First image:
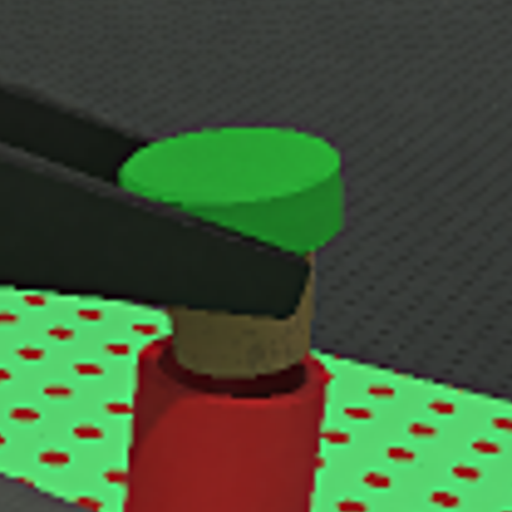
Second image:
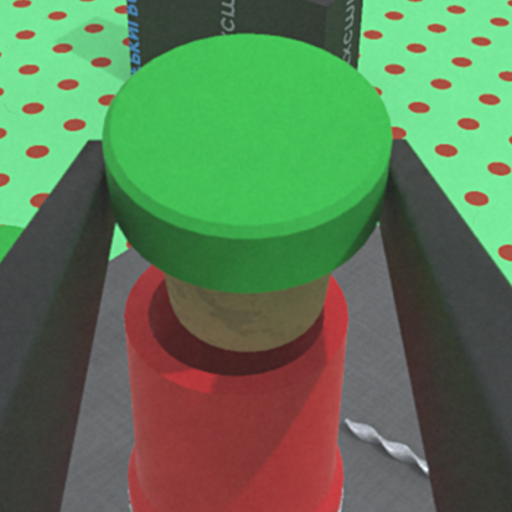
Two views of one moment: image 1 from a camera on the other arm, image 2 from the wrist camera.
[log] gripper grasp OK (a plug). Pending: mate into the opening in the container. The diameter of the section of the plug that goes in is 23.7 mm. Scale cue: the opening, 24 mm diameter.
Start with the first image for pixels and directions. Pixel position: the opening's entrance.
(233, 367)

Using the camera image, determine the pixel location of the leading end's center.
(242, 348)

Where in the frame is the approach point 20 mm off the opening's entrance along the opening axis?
(247, 247)

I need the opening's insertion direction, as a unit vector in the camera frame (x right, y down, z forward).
[-0.11, 0.89, 0.45]

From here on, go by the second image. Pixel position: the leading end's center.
(247, 285)

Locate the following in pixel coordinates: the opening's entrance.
(236, 310)

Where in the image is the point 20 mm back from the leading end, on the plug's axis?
(247, 184)

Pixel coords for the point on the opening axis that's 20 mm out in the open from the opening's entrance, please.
(236, 194)

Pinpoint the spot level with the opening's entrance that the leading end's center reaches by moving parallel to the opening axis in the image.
(247, 305)

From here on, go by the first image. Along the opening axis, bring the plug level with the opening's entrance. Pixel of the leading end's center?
(240, 371)

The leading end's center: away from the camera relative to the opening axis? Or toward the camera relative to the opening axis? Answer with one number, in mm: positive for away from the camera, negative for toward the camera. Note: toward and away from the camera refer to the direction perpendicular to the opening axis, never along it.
-1.3

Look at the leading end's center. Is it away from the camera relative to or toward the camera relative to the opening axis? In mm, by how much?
Toward, 1.3 mm

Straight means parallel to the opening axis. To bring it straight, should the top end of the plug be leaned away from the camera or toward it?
Lean it 2 degrees away from the camera.

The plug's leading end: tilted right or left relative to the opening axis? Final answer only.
Right
